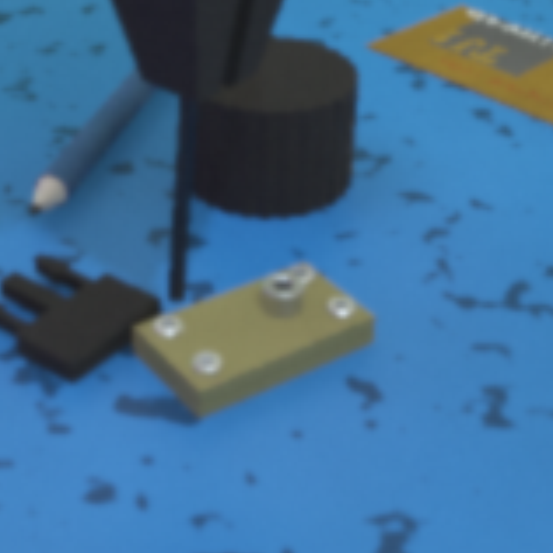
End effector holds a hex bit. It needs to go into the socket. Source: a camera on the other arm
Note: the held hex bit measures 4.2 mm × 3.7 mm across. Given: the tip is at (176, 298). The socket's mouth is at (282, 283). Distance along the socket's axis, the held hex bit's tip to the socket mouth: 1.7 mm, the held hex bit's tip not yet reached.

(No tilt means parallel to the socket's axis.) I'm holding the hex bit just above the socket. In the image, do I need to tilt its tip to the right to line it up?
Yes
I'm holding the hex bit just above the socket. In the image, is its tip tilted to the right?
No
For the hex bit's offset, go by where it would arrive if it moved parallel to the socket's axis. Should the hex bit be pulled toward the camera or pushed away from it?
pushed
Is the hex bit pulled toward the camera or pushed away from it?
pulled
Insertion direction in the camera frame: [-0.04, 0.91, 0.42]
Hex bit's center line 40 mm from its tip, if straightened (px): (174, 133)
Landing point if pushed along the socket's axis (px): (176, 305)
